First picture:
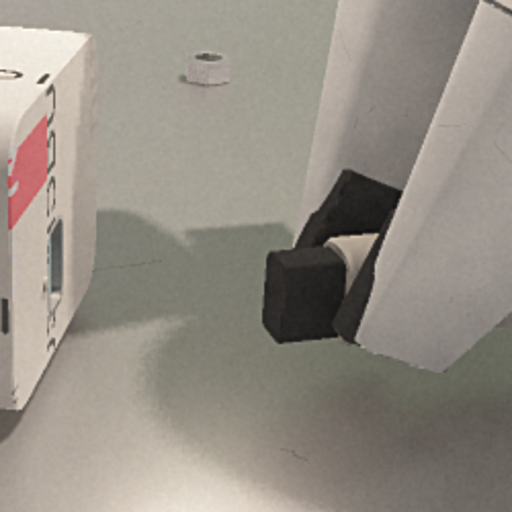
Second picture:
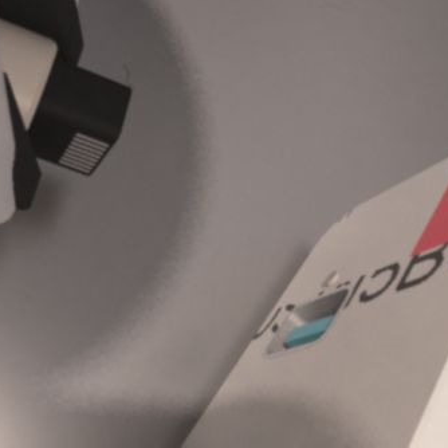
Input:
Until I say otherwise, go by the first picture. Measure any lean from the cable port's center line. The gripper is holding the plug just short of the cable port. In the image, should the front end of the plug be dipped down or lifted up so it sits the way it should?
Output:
up
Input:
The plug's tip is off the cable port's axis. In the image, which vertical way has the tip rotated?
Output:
Down
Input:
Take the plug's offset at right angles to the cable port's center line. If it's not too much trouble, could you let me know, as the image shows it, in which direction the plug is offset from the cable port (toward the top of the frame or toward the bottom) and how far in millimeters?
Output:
Toward the bottom of the frame, 2 mm
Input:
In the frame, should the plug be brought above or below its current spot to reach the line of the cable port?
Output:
Above
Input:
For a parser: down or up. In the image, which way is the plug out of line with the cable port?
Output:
down
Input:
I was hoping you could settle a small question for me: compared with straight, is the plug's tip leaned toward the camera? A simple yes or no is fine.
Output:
Yes
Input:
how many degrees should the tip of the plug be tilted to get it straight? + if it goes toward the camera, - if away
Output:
-25°
